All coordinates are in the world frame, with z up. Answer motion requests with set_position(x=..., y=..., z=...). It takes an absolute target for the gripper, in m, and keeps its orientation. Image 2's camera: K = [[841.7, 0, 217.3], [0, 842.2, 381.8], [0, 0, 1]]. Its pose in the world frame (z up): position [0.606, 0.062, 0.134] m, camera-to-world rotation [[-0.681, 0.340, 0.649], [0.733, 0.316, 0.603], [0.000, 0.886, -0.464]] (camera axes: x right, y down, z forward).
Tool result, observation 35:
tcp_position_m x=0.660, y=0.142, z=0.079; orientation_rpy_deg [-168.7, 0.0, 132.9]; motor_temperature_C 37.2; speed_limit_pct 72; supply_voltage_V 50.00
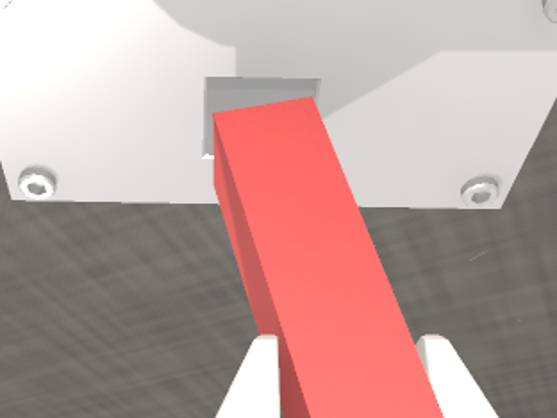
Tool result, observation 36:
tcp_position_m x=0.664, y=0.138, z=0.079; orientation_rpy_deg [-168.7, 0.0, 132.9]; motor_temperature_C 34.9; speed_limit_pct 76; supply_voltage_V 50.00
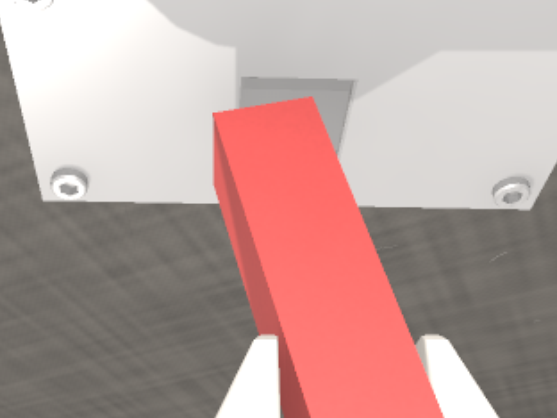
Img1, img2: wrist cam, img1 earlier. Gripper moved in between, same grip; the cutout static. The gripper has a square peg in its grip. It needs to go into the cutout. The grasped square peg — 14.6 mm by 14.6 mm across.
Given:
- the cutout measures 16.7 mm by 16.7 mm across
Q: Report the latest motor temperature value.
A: 34.9 C
